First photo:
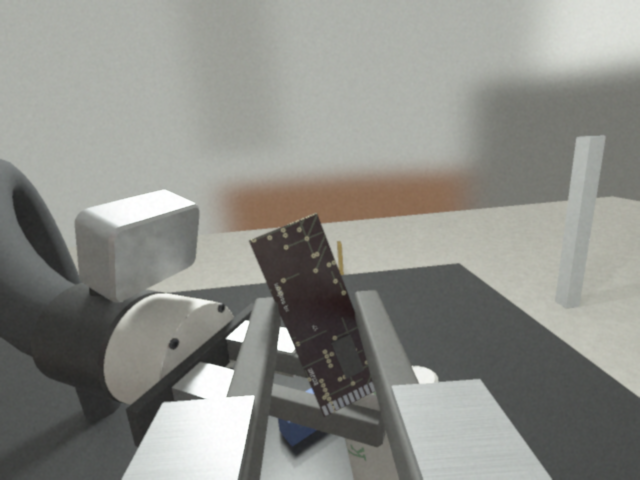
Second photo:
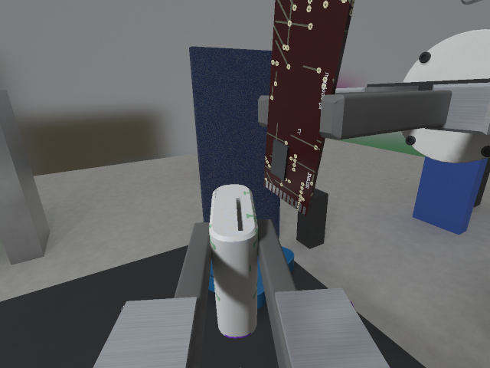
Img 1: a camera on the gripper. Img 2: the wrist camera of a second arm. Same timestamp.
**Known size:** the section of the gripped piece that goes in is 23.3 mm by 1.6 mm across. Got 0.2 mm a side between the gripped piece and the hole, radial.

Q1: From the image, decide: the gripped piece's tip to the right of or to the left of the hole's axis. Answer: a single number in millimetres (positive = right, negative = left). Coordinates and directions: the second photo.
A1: 18.0
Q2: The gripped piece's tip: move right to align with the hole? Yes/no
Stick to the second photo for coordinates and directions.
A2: no
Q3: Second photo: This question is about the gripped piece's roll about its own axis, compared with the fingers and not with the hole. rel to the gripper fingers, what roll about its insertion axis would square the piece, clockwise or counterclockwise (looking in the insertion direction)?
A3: clockwise
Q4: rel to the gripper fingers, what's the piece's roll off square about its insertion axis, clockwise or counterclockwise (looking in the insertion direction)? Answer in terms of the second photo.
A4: counterclockwise
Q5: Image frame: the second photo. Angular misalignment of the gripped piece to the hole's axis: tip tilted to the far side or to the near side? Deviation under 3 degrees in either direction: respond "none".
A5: far side
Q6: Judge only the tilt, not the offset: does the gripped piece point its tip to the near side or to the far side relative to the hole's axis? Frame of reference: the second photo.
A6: far side
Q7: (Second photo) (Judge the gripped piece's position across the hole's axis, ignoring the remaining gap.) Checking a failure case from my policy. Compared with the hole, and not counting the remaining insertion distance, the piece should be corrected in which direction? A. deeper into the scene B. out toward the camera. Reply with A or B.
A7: B
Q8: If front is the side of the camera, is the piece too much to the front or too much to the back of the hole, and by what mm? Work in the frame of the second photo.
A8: Too much to the back, 2.3 mm.
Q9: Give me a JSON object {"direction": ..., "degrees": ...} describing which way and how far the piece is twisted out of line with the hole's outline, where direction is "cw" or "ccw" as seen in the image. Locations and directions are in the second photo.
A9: {"direction": "ccw", "degrees": 35}
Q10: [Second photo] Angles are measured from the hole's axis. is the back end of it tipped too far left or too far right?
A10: right
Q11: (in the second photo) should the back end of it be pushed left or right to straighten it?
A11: left
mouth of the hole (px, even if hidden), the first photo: (369,380)
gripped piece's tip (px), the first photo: (353,401)
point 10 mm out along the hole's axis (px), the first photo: (364,358)
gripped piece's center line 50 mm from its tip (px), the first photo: (301,271)
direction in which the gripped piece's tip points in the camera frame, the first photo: [0.36, 0.92, 0.17]
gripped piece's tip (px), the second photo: (284,199)
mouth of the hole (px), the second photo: (239,212)
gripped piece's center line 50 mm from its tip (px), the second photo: (302,64)
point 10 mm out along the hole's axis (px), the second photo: (238,190)
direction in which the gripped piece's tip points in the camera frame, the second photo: [-0.01, 0.79, 0.61]
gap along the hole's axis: 5.2 mm
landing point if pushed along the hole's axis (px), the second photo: (284,210)
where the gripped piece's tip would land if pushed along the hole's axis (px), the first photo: (356,413)
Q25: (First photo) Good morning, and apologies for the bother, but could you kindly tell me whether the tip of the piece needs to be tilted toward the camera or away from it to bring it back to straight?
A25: Away
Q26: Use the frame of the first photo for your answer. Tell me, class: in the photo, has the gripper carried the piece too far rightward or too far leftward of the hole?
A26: It has carried it too far leftward.
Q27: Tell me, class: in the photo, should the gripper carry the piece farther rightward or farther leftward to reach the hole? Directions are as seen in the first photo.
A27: It should carry it farther rightward.
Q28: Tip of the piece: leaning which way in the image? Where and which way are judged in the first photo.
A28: Right
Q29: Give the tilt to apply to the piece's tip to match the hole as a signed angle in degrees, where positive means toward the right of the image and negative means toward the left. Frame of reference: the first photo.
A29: -10°
